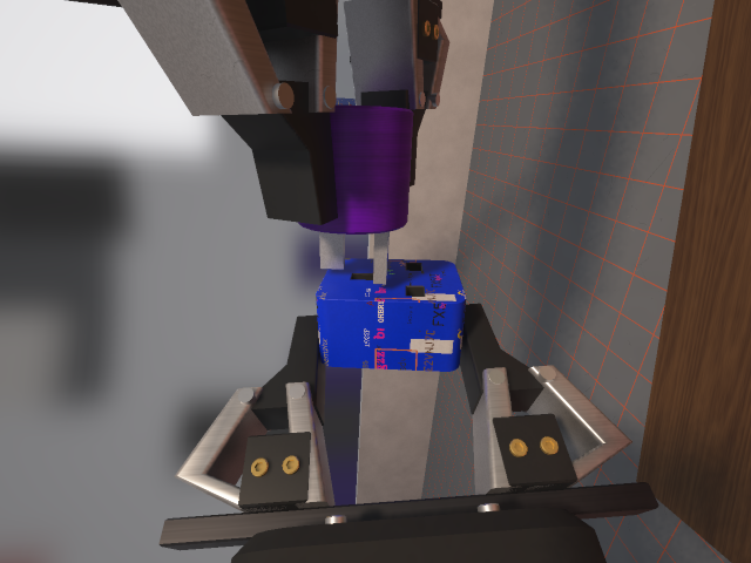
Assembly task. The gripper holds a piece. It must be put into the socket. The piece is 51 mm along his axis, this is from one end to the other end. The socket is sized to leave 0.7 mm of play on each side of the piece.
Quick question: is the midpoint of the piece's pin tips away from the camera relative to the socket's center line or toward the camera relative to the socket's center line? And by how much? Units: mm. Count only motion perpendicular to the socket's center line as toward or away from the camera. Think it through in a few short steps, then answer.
Tip at (354, 269), socket at (387, 277)
Gap along the axis ≈ 2.4 mm
Pushed straight in, it lands at (354, 275)
Its miss has a component of 1.9 px away from the camera
Scale that way ≈ 1.08 px/mm
Offset = 1.9 / 1.08 = 1.8 mm
=> 1.8 mm away
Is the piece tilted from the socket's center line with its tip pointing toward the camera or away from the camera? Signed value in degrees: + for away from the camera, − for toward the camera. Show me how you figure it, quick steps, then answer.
If it were straight, the piece would be seen about 69° from end-on
It's seen about 70° from end-on
Its tail end leans 70 - 69 = 1° away from the camera, so its tip points toward the camera
=> -1
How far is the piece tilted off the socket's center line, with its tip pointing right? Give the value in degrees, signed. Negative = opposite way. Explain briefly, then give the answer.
Tip at (354, 269)
50 mm back along its center line: (354, 112)
If it were straight, that would be at (350, 111)
The difference has a component of 4.2 px right
At about 3.35 px/mm, that's 4.2 / 3.35 = 1.3 mm
Its tail end leans asin(1.3 / 50) = 1° that way, so its tip points left
=> -1
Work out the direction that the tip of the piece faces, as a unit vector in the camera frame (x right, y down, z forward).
[-0.02, 0.93, 0.36]
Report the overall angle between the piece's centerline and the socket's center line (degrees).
2
